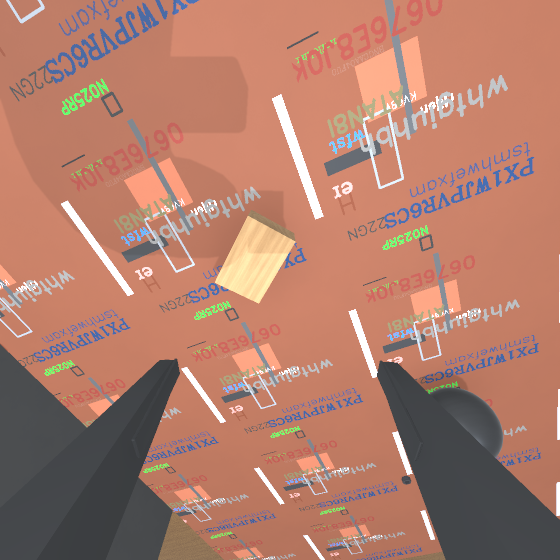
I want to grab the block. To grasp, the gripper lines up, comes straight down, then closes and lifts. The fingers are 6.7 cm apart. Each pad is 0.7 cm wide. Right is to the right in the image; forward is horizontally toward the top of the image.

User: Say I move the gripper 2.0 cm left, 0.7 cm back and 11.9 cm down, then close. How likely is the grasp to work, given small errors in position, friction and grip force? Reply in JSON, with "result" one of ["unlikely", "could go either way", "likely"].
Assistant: {"result": "could go either way"}

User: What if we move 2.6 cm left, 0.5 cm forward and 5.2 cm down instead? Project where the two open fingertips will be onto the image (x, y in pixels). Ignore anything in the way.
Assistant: [161, 286] and [293, 287]

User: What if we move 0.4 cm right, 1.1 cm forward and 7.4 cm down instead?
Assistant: [227, 260] and [345, 261]

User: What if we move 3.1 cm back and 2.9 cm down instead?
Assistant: [209, 374] and [348, 375]

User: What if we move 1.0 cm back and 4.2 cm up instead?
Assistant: [116, 543] and [436, 546]

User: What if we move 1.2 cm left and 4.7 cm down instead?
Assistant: [187, 299] and [322, 301]

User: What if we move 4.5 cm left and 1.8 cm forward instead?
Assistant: [22, 319] and [240, 321]

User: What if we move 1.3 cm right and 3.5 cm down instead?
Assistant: [234, 312] and [382, 314]

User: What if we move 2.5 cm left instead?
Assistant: [104, 365] and [303, 367]
